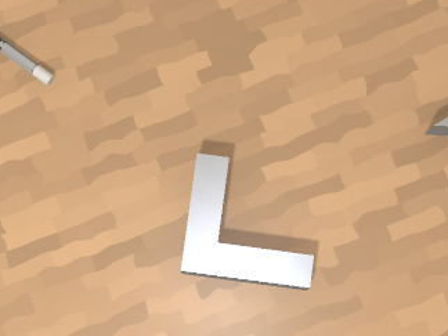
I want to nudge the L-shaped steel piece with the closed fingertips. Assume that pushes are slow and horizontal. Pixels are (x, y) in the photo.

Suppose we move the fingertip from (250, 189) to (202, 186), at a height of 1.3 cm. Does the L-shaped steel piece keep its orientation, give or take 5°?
No.
